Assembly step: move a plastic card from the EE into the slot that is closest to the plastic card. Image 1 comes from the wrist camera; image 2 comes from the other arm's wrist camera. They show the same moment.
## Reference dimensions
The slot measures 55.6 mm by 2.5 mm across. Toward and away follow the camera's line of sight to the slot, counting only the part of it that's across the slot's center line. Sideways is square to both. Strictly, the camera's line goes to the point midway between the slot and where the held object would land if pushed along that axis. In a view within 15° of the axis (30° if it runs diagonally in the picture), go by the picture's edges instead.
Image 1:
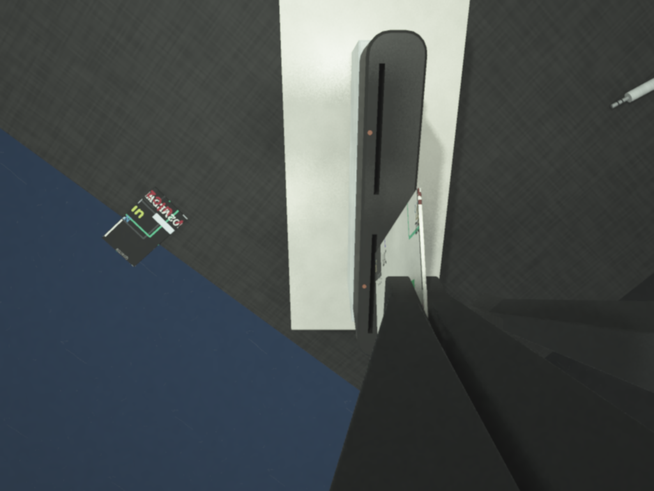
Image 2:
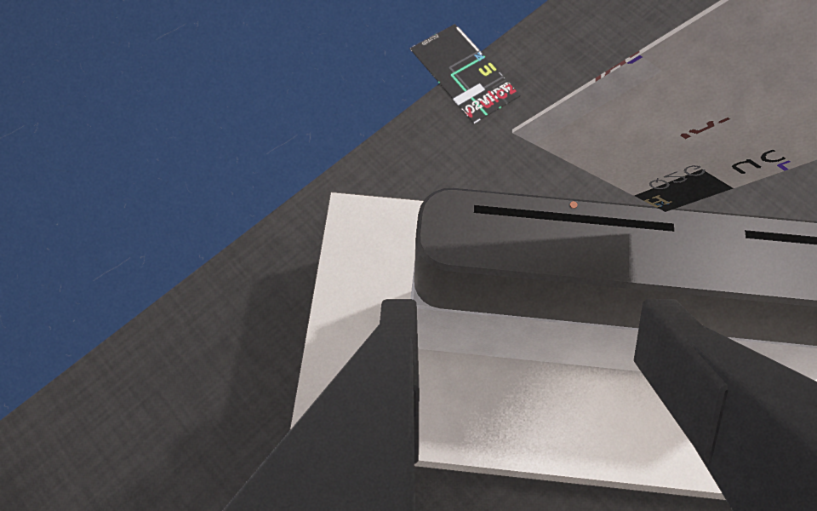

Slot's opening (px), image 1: x=372, y=286
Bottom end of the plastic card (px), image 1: x=377, y=312
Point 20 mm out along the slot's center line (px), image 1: x=376, y=305
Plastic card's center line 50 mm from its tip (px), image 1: x=398, y=304
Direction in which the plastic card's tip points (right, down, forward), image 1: [-0.01, 0.22, 0.98]
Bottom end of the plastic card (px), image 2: x=595, y=174
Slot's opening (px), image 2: x=573, y=218
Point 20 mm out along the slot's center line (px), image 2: x=595, y=182
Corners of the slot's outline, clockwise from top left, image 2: x=474, y=204, x=673, y=223, x=674, y=231, x=473, y=212
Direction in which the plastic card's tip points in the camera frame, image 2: [-0.55, 0.25, 0.80]
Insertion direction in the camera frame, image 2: [0.00, 0.37, 0.93]
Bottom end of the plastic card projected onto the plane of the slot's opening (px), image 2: x=569, y=217
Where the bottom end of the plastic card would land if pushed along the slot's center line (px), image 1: x=372, y=288

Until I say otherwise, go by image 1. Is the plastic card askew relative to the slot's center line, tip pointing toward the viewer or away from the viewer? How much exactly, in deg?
Away, 32 deg

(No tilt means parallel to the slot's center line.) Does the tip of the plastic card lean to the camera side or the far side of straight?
It leans to the far side, by 32°.

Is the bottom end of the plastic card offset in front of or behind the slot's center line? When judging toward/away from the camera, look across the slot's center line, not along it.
Behind

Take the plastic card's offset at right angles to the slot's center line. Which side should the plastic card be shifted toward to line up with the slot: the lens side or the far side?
the lens side

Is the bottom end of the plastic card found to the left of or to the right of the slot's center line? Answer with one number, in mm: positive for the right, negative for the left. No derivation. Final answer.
-0.3

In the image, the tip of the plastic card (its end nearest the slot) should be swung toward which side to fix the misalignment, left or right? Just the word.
right

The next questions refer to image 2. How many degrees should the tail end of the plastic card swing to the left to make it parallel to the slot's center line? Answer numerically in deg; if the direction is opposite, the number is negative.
29

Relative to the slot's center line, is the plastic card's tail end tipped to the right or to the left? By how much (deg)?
Right, 29 deg
